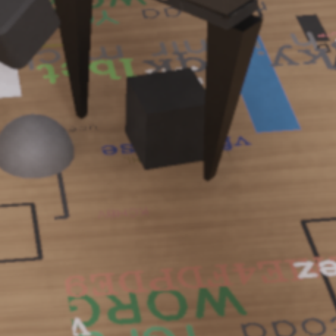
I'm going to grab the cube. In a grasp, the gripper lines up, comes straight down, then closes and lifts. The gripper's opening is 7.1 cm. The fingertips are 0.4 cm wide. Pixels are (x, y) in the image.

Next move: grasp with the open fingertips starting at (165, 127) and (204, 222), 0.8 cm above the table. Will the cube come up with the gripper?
No
